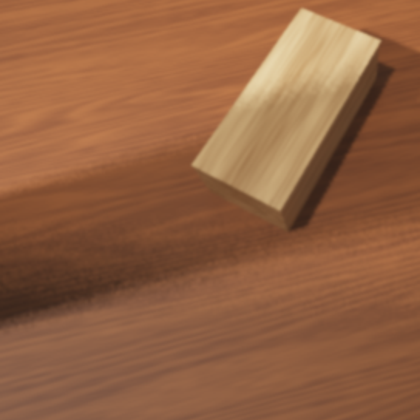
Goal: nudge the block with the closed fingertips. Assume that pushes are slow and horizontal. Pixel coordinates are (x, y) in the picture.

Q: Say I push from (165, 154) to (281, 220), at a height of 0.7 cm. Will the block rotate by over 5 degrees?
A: Yes.
